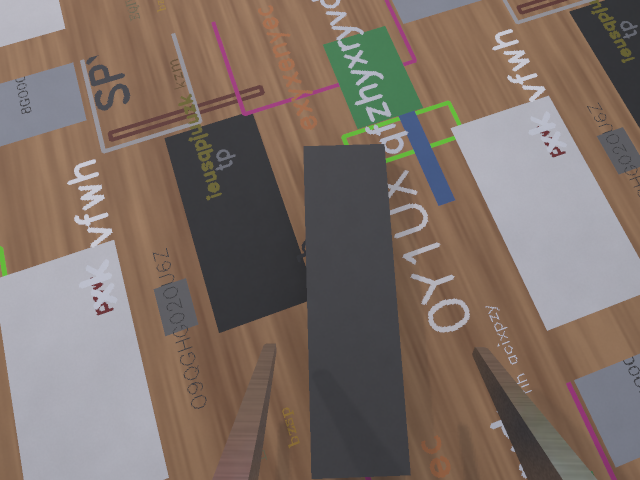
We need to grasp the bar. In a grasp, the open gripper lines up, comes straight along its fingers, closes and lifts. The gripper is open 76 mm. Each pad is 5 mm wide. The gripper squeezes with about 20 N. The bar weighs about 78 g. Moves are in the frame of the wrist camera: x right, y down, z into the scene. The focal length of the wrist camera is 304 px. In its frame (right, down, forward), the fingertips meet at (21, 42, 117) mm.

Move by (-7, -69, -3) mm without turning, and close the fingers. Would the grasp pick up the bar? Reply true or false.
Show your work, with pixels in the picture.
Open fingertips: (256, 165) and (458, 168)
Their height above the table: 48 mm
Way in: clear.
Between the pads: nothing. They close 41 mm short of it.
Answer: false
